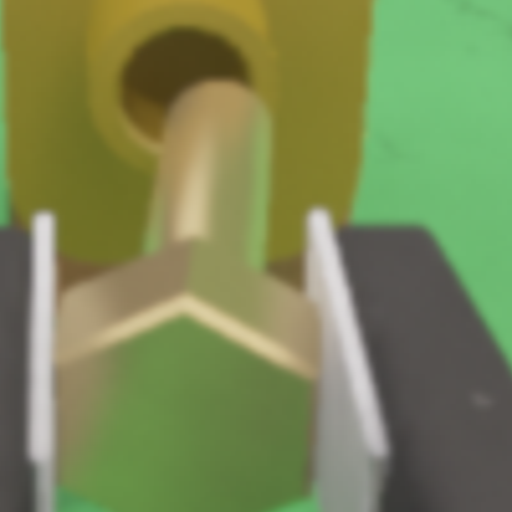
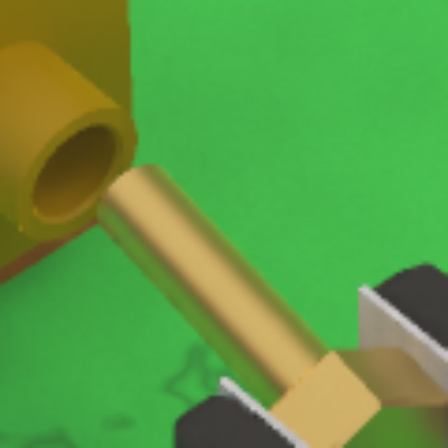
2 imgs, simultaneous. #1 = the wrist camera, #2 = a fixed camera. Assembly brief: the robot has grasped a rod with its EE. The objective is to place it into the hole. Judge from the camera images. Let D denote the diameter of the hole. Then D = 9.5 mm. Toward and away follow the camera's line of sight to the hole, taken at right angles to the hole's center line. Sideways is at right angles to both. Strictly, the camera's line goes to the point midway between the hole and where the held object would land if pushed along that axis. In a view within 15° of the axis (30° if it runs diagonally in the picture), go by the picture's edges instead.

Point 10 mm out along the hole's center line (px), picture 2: [151, 236]
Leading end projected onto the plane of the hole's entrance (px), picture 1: [214, 101]
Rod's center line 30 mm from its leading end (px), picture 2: [327, 410]
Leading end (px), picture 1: [218, 130]
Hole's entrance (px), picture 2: [77, 174]
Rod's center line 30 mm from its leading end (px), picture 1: [191, 355]
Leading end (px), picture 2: [132, 198]
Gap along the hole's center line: 0.005 m
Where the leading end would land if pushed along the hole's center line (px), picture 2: [96, 168]
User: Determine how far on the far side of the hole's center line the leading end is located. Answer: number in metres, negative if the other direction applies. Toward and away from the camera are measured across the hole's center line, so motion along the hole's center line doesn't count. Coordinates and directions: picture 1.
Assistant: 0.001
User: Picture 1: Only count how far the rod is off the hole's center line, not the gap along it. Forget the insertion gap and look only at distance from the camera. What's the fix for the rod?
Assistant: Move it toward the camera.
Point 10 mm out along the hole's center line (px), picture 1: [192, 152]
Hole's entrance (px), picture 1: [184, 92]
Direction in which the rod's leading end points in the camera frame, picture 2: [-0.57, -0.57, 0.59]
